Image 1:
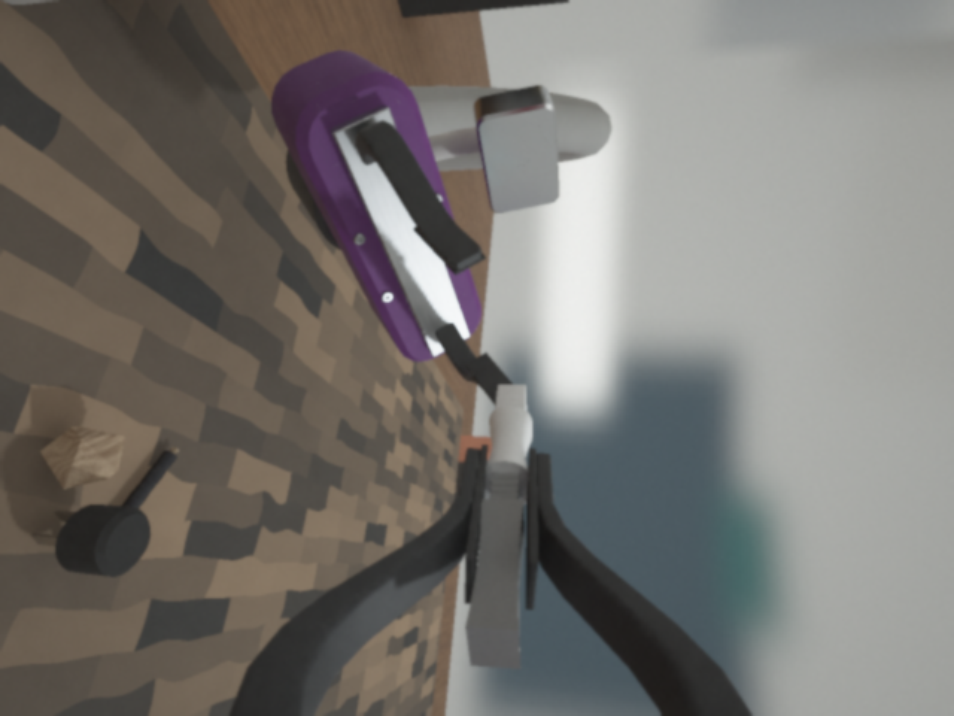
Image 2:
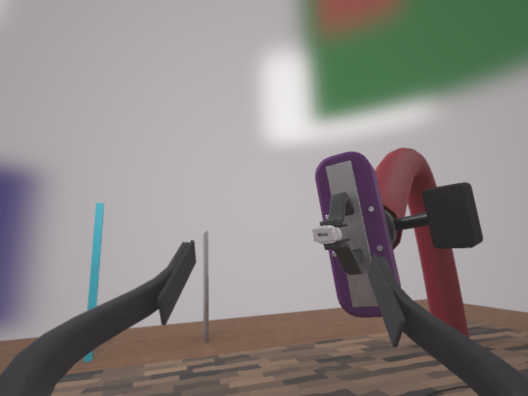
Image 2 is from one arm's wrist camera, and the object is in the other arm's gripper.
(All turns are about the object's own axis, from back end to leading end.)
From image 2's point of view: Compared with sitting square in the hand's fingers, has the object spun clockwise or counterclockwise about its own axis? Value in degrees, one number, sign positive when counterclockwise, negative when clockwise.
-5
